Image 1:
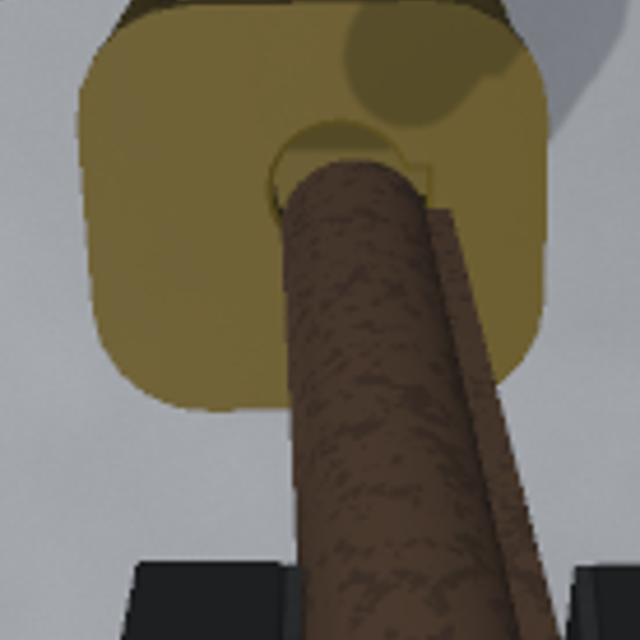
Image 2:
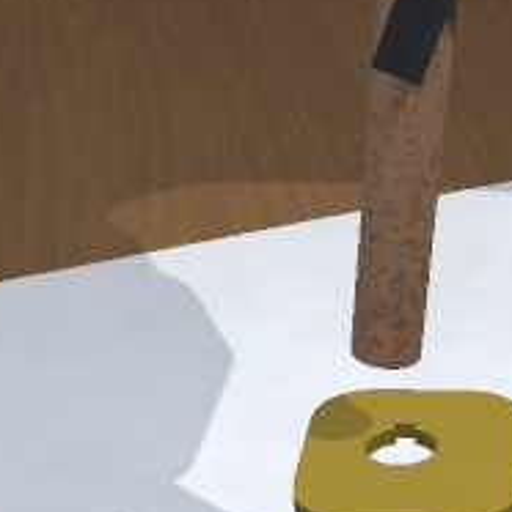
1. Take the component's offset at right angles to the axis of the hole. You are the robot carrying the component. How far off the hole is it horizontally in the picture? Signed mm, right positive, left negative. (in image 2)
-2.0 mm

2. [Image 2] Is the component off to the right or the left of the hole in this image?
The left

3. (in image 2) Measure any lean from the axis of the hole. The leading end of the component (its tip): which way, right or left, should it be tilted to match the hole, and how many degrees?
Right, 8°

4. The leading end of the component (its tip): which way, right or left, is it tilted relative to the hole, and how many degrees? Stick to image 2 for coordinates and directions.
Left, 8°

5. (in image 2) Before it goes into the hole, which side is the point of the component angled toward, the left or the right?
It's angled toward the left.

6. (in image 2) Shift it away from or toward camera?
Toward
